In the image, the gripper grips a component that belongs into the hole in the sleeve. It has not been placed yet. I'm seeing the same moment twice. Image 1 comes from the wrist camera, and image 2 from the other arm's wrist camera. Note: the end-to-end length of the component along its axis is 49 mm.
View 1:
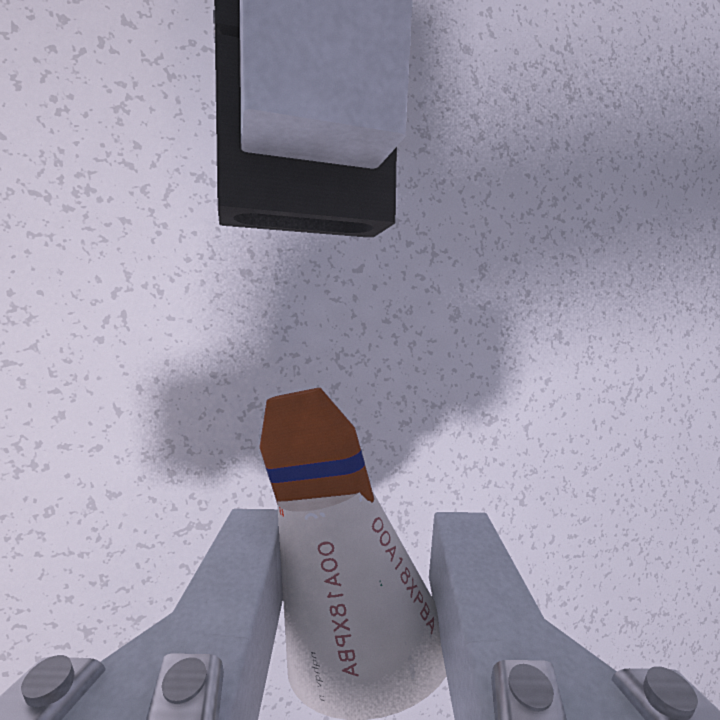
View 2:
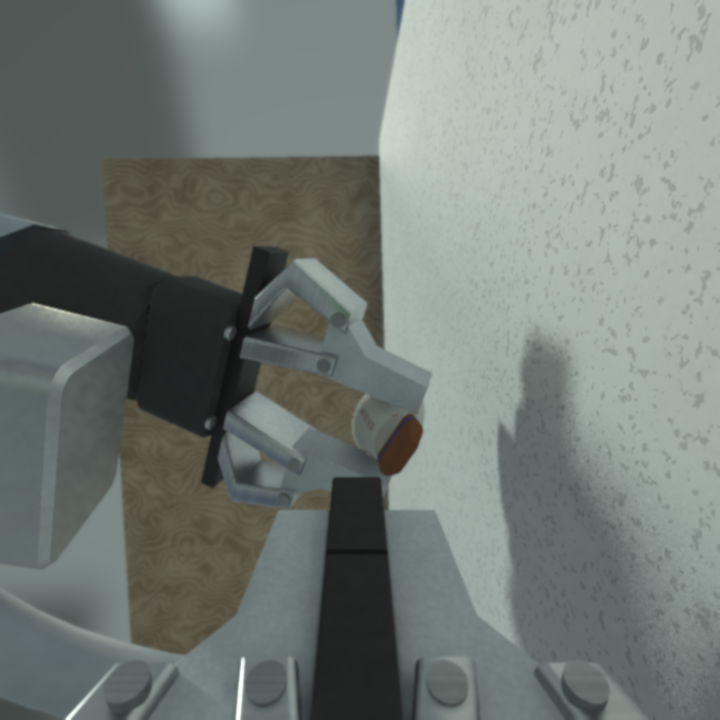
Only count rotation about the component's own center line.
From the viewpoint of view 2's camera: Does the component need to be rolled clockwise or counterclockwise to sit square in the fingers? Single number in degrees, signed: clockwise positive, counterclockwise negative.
-16
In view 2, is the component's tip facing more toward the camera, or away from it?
Toward
